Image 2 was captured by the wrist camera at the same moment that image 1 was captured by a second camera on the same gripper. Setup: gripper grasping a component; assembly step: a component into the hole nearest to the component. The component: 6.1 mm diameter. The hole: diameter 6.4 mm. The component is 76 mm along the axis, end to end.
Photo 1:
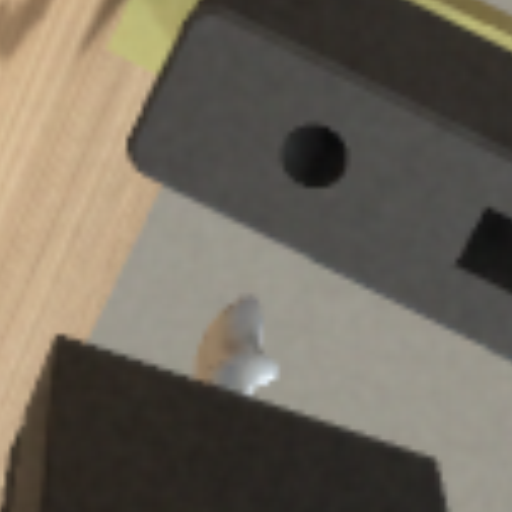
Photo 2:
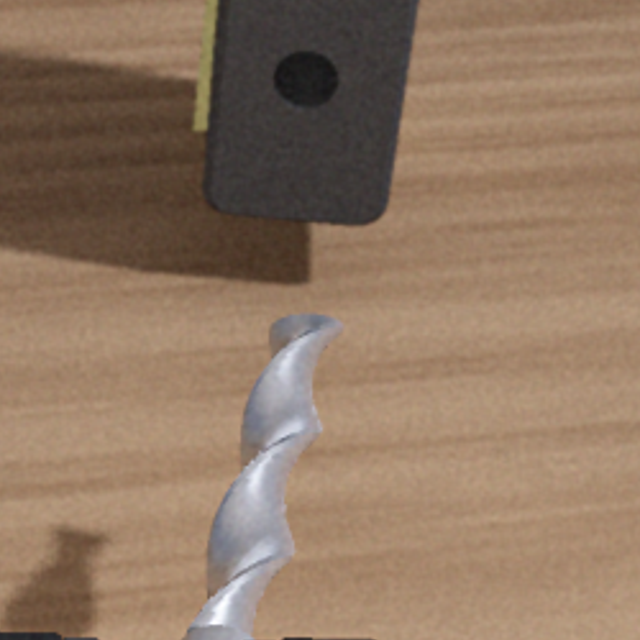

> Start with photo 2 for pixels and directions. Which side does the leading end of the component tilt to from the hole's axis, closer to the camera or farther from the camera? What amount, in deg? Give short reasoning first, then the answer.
Leading end at x=306, y=328
30 mm back along its center line: x=250, y=549
If it were straight, that would be at x=307, y=571
The difference has a component of 19.3 px closer to the camera
At about 11.15 px/mm, that's 19.3 / 11.15 = 1.7 mm
Its rear end leans asin(1.7 / 30) = 3° that way, so its leading end points farther from the camera
Final answer: farther, 3°
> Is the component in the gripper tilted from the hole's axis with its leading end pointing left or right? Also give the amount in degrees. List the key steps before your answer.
Leading end at x=306, y=328
30 mm back along its center line: x=250, y=549
If it were straight, that would be at x=307, y=571
The difference has a component of 56.4 px left
At about 14.49 px/mm, that's 56.4 / 14.49 = 3.9 mm
Its rear end leans asin(3.9 / 30) = 7° that way, so its leading end points right
Final answer: right, 7°
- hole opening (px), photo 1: x=314, y=156
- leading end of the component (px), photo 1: x=243, y=332
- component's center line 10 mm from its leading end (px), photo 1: x=235, y=372
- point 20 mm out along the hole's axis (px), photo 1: x=284, y=230
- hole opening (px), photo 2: x=305, y=80
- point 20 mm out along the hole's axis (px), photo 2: x=306, y=185
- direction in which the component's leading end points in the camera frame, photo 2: [0.20, -0.49, 0.85]
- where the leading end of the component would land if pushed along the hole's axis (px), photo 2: x=306, y=79
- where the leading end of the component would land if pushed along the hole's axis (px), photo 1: x=314, y=157
